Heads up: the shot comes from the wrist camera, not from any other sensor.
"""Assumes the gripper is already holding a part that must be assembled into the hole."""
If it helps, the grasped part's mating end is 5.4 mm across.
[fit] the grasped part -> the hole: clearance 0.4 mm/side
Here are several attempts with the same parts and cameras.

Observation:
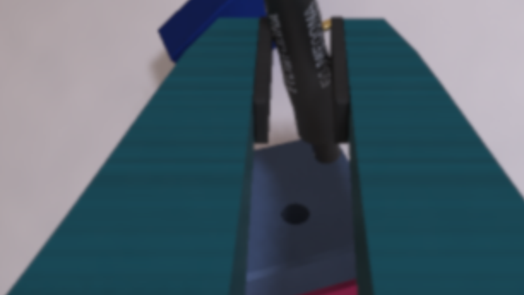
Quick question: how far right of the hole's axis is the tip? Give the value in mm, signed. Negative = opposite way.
6

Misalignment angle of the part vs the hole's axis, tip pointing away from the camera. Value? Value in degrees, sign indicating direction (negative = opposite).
3

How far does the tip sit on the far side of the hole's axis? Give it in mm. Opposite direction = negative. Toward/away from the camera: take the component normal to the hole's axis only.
-6

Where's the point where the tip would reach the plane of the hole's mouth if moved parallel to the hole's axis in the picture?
(326, 236)

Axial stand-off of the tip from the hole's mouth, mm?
22 mm

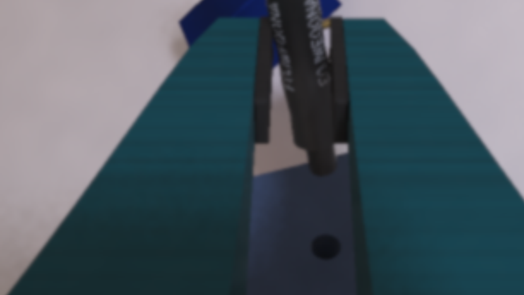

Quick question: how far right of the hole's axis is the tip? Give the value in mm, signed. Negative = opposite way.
-1

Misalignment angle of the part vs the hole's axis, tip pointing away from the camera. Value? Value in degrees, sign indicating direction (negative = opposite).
-12

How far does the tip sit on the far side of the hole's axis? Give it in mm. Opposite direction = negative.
1

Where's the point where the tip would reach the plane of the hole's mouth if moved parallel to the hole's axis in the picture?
(322, 242)

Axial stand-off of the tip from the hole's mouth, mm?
22 mm

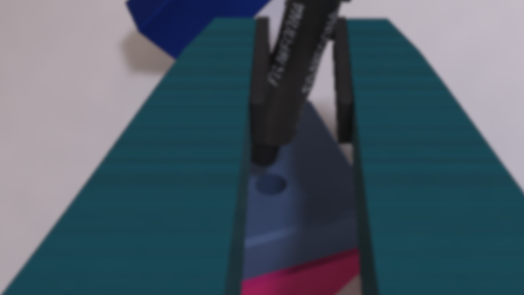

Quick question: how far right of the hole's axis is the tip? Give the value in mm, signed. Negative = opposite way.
-2

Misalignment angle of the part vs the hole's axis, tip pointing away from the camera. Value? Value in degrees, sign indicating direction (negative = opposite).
1

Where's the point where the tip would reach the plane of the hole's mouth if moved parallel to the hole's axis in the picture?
(262, 184)

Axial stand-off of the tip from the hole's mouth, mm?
7 mm

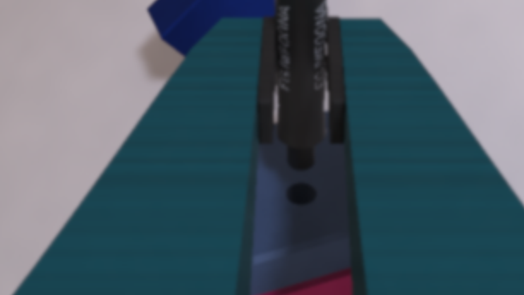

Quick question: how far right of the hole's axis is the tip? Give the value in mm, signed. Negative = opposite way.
0

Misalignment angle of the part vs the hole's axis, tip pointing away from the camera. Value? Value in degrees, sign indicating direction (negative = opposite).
0

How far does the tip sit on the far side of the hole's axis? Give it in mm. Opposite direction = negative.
0

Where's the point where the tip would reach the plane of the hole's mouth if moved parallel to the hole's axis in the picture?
(301, 193)

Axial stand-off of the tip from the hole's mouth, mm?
8 mm

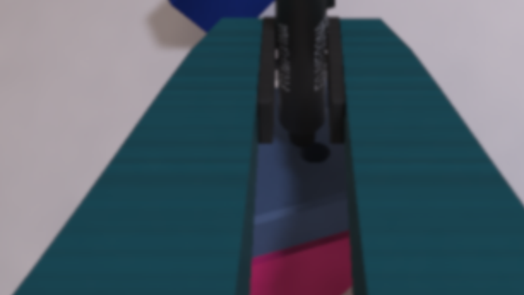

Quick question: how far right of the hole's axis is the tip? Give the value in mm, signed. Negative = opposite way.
-2

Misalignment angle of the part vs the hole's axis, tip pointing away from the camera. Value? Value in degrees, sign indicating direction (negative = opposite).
15

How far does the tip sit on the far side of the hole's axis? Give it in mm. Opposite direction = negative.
4

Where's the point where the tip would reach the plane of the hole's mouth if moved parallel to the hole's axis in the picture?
(302, 140)

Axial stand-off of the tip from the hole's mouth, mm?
1 mm
